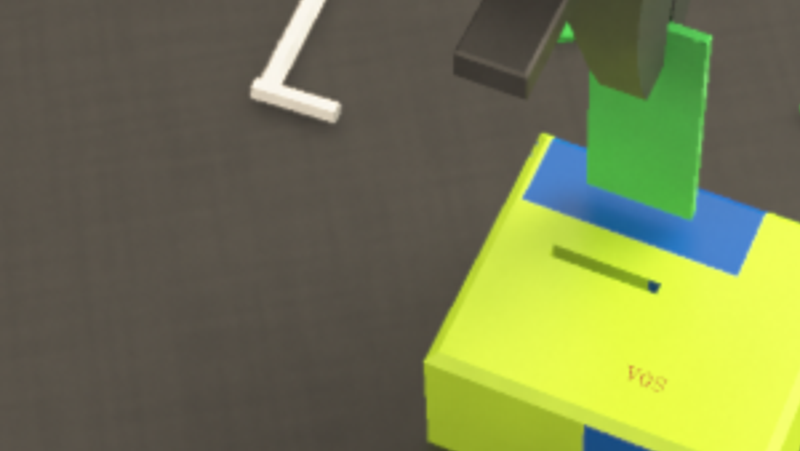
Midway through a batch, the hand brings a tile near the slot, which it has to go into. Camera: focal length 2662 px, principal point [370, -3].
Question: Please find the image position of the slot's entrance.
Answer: [605, 269]

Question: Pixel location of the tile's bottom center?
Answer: [640, 198]

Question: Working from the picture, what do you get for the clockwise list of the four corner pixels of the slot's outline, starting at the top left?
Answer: [553, 244], [662, 283], [656, 295], [548, 255]

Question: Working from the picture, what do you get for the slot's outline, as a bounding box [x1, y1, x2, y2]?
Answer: [548, 244, 662, 295]

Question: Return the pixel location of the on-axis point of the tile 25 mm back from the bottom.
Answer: [645, 120]

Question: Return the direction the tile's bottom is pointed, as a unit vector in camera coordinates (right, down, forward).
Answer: [0.05, 0.61, 0.79]

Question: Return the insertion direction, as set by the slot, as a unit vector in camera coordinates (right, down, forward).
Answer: [0.05, 0.61, 0.79]

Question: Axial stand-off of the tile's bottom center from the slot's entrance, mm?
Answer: 2.9 mm

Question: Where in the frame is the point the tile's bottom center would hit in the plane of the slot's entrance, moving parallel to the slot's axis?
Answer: [639, 207]

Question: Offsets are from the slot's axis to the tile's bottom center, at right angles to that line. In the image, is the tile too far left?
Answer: No

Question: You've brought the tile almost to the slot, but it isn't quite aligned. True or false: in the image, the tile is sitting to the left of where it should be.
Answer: False

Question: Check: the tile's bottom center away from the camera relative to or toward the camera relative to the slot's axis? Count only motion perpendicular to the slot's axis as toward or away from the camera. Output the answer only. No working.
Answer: away

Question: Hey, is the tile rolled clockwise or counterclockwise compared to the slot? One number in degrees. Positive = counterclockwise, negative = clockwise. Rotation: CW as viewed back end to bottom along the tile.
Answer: 0

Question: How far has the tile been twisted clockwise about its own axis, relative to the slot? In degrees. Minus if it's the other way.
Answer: 0

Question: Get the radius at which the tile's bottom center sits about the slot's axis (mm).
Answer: 15.1 mm
